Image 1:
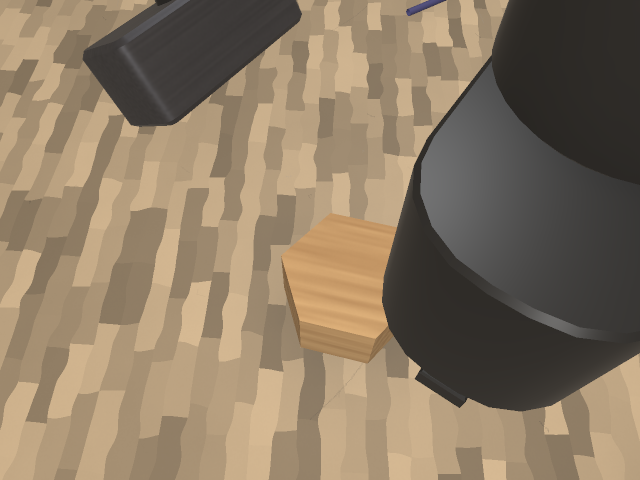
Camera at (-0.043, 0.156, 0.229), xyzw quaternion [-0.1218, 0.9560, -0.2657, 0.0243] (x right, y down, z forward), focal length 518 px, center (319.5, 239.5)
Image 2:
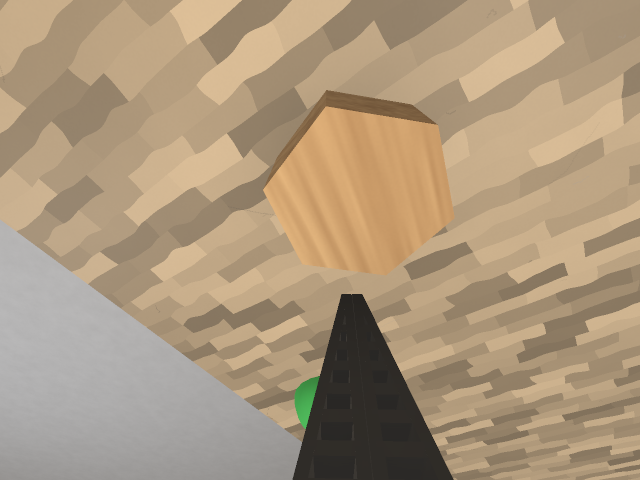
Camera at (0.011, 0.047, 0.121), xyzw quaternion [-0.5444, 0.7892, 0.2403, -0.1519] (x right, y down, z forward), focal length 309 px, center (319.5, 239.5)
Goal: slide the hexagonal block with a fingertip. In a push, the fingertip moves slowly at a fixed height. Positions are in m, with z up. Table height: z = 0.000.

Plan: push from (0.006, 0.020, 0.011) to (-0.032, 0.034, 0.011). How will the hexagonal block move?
It slides, and turns clockwise by about 15° (seen from above).
